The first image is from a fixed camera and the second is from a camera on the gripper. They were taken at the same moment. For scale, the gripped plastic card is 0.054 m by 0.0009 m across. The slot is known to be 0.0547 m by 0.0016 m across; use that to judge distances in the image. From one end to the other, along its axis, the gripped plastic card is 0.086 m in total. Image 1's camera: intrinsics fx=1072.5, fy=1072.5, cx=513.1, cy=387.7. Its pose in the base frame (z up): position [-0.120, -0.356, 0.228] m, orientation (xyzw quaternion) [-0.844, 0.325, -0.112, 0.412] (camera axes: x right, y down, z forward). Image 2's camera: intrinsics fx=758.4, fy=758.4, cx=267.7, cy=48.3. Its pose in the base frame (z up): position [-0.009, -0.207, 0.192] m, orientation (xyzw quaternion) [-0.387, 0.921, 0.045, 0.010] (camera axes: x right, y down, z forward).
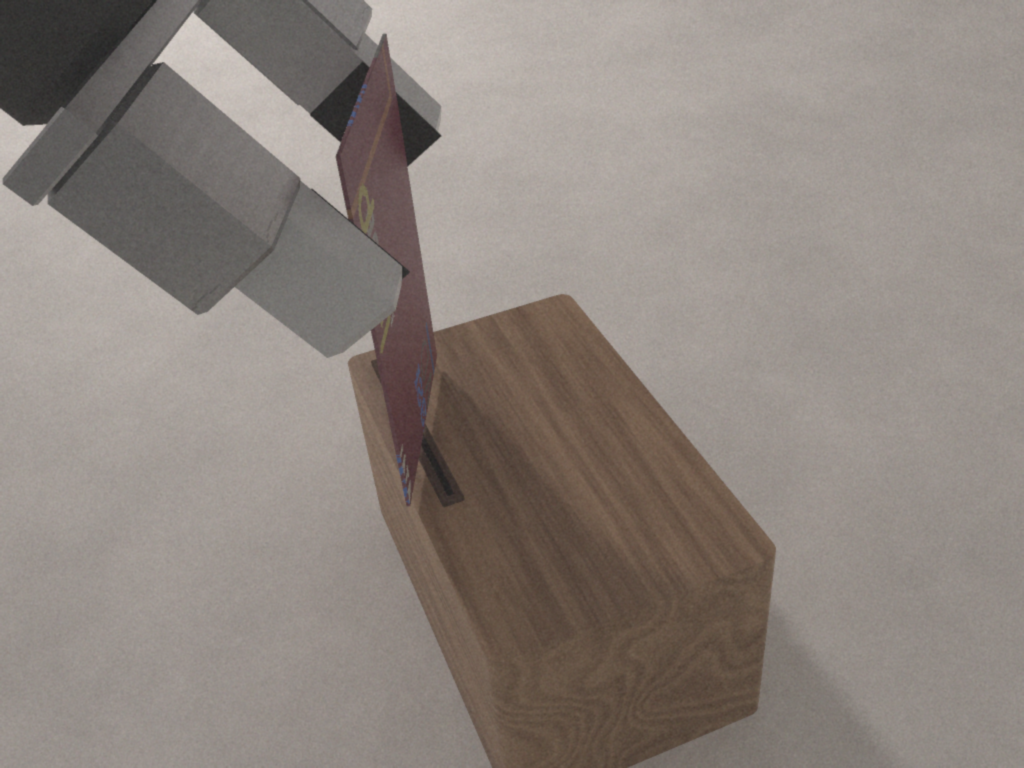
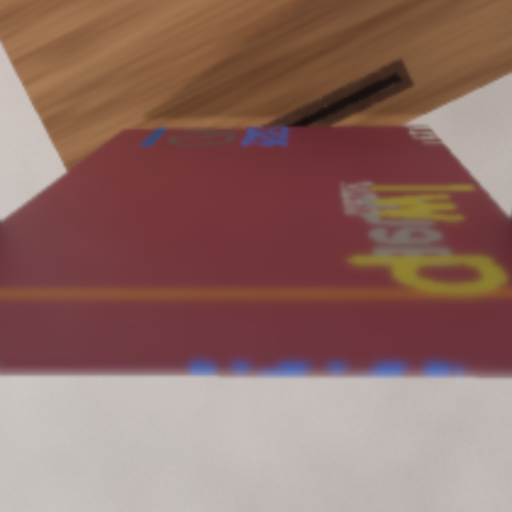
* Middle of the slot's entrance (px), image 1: x=413, y=422
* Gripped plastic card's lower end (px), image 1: x=423, y=425
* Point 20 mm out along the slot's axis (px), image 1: x=401, y=358
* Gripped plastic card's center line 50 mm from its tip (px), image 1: x=391, y=249
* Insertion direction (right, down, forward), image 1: [0.08, 0.77, 0.64]
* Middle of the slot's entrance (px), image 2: x=261, y=143
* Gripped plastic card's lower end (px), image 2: x=274, y=129
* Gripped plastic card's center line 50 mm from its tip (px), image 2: x=254, y=210
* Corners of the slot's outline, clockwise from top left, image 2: x=128, y=202, x=393, y=74, x=397, y=82, x=132, y=210
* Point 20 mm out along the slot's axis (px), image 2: x=252, y=170
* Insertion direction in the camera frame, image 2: [0.05, -0.08, 1.00]
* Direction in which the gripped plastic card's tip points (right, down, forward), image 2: [0.05, -0.08, 1.00]
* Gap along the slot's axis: 1.1 mm
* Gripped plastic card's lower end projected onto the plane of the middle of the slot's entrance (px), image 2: x=274, y=128
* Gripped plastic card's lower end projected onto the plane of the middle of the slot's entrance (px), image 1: x=423, y=429
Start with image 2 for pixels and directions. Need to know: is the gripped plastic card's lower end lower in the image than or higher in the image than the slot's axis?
Higher
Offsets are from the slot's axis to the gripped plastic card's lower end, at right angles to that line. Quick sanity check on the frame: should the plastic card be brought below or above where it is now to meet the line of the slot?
Below
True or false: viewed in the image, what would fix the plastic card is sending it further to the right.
False
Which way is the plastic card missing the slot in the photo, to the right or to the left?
It's missing it to the right.
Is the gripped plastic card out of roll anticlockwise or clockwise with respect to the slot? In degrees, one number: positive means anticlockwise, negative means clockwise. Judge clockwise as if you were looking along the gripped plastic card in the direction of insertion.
-25
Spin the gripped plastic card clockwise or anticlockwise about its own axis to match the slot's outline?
Anticlockwise
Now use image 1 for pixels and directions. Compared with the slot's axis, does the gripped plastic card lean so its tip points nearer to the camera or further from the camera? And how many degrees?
0°
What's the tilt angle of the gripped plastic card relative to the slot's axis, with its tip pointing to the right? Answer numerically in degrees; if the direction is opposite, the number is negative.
0
